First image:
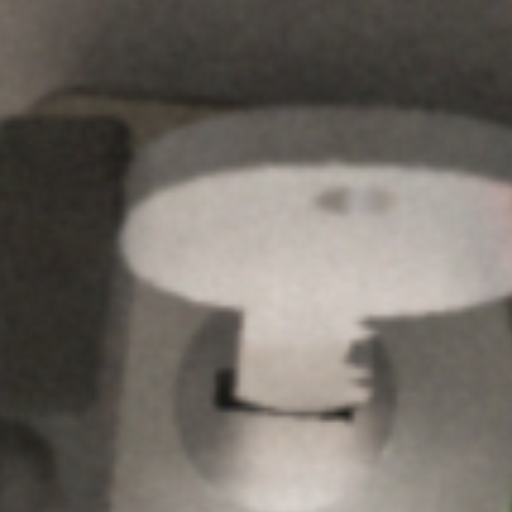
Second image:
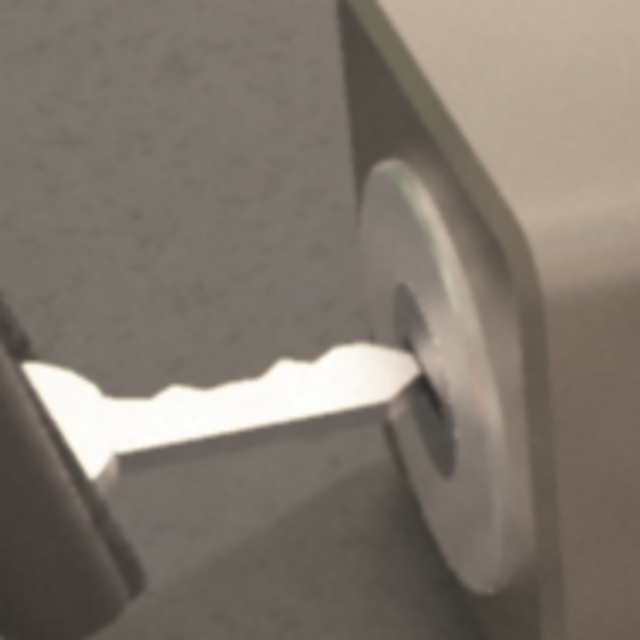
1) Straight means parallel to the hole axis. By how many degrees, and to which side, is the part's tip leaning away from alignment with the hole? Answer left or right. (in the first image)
4 degrees, left
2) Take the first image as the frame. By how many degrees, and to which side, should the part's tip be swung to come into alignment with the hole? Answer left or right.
4 degrees, right
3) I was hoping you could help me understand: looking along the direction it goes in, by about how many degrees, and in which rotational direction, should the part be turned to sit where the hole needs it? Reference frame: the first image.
5° clockwise
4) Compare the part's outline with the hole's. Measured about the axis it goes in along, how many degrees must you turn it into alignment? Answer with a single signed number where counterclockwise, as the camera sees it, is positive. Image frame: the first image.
-5 degrees
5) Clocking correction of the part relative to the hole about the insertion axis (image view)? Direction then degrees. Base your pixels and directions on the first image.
CW 5 deg
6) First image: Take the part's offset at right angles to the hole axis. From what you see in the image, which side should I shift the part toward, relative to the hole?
The left
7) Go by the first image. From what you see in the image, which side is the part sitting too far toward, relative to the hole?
The right
